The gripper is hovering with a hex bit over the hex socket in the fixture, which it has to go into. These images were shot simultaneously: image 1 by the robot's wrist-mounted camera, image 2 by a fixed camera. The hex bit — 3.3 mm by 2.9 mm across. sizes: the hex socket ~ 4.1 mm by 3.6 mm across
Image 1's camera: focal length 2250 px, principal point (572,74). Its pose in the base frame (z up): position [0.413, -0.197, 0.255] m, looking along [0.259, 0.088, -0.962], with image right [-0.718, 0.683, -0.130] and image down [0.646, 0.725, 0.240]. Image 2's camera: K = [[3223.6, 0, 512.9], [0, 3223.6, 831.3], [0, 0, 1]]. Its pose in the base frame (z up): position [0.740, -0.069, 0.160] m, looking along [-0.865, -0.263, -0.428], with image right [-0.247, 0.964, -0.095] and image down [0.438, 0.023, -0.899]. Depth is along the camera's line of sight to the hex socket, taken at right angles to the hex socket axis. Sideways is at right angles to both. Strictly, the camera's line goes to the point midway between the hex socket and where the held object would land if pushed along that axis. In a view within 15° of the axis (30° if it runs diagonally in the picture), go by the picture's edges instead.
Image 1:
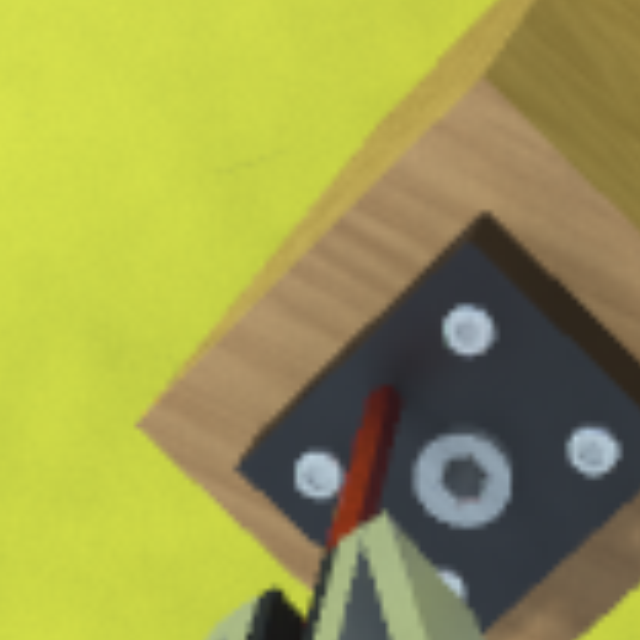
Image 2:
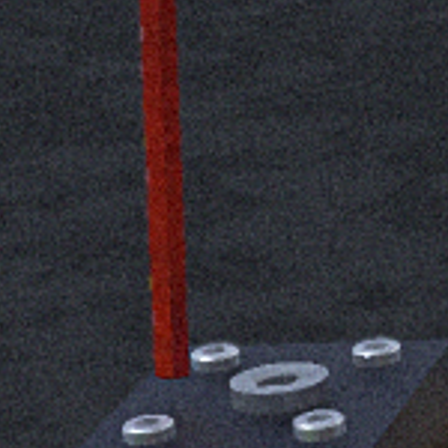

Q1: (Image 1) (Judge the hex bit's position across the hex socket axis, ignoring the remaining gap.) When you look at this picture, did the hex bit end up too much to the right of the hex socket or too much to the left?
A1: left
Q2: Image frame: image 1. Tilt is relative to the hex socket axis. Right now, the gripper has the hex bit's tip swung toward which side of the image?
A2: Left
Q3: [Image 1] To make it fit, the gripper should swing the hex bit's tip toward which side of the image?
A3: Right
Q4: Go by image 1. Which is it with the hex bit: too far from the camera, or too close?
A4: Too close to the camera, 3 mm.
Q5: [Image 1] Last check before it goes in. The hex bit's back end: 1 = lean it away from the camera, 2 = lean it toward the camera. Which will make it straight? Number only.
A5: 1
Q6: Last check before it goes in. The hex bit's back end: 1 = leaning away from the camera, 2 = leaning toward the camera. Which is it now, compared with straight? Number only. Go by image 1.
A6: 2
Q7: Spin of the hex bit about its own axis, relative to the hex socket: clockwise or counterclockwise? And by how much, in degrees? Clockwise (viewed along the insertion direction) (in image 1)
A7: Can't tell exactly from this view: somewhere between 45.0° clockwise and 5.0° clockwise. A closer look or another angle would help.
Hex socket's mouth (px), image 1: (462,480)
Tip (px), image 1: (384,401)
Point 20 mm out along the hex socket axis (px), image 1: (416,588)
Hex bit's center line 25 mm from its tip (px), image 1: (351,530)
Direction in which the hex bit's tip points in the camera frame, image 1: [0.02, -0.24, 0.97]
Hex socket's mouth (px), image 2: (278,377)
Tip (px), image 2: (172,375)
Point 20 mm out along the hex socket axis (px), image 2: (248,144)
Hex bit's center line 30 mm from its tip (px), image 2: (157,17)
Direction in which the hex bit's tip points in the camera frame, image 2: [0.00, 0.93, 0.37]
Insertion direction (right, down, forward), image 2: [0.10, 0.90, 0.43]
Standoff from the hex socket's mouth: 0 mm
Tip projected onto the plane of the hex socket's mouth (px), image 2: (172,379)
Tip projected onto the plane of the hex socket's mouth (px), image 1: (385,400)
